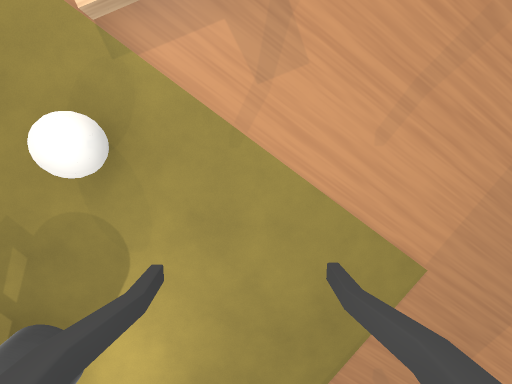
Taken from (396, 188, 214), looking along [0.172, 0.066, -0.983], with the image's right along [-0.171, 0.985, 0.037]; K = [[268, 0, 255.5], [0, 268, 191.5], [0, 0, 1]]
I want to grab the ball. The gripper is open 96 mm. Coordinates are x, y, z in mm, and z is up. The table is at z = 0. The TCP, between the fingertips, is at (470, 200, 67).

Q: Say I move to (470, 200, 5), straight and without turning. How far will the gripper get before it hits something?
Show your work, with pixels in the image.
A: Path of the gripper's tip: (246, 272) to (246, 236)
Height above the table: 67 mm to 5 mm
Nothing is in the way.
Answer: All the way

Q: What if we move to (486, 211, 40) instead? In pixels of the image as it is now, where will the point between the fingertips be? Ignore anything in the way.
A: (258, 275)

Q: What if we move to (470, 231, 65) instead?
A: (295, 277)
